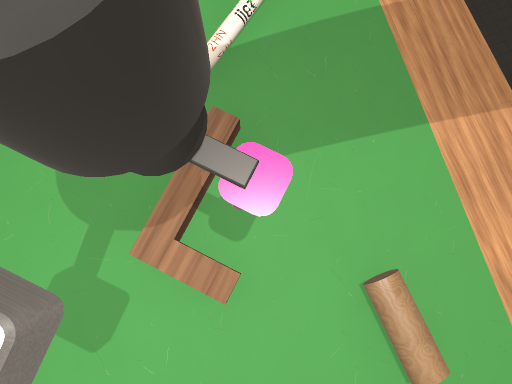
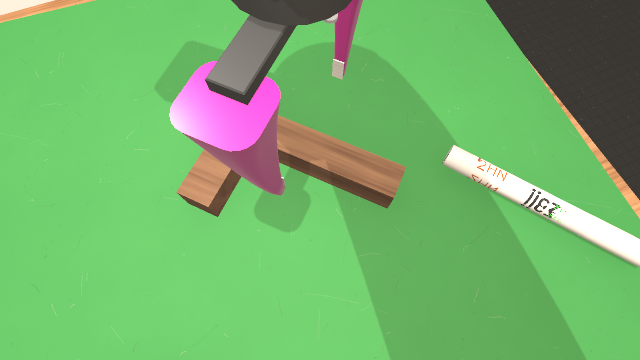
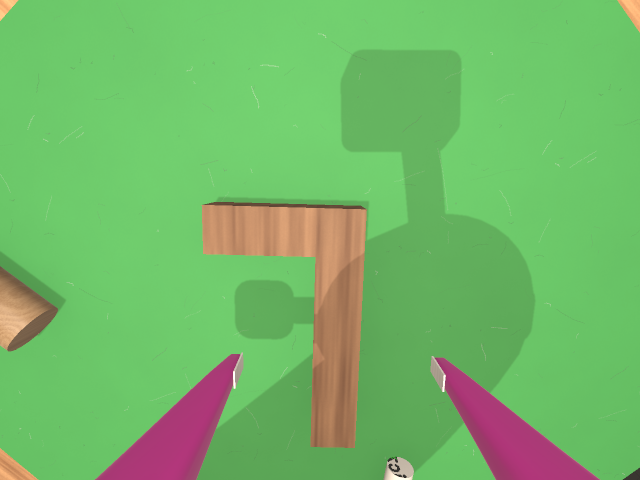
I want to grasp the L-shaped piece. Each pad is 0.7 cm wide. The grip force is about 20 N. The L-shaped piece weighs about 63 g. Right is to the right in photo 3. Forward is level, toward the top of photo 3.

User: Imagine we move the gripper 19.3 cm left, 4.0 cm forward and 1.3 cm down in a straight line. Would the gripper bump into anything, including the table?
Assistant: No.
